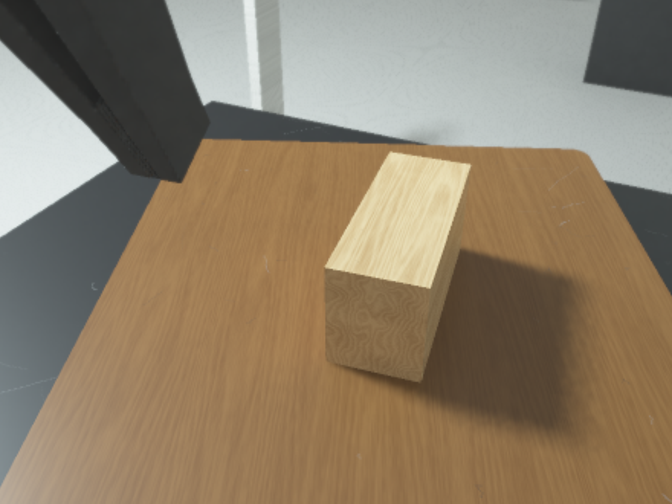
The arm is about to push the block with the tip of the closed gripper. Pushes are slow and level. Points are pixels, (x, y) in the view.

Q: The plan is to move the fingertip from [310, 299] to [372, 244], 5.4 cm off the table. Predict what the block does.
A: It slides along with almost no turn.
